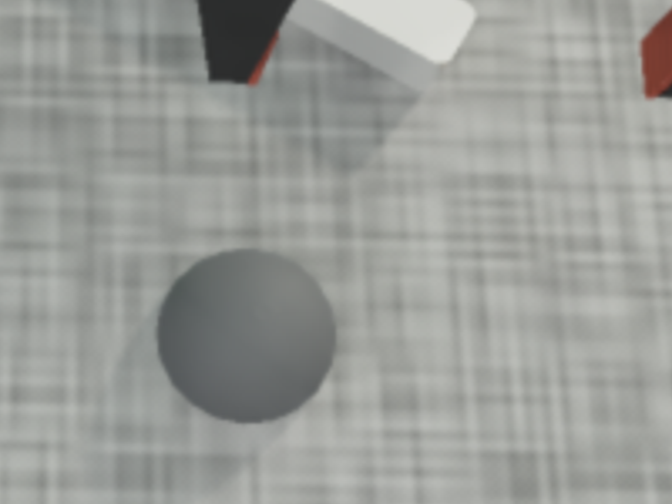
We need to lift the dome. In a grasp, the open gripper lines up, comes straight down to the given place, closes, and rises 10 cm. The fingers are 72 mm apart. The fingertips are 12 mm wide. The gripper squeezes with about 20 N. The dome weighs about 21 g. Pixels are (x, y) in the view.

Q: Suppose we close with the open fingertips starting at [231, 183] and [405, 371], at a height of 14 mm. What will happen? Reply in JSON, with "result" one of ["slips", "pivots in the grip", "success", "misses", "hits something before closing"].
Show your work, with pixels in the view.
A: Way in: clear.
The fingers overlap it by 5 mm from their tips.
They meet a corner or a slope.
That's too steep for friction to hold.
Answer: {"result": "slips"}
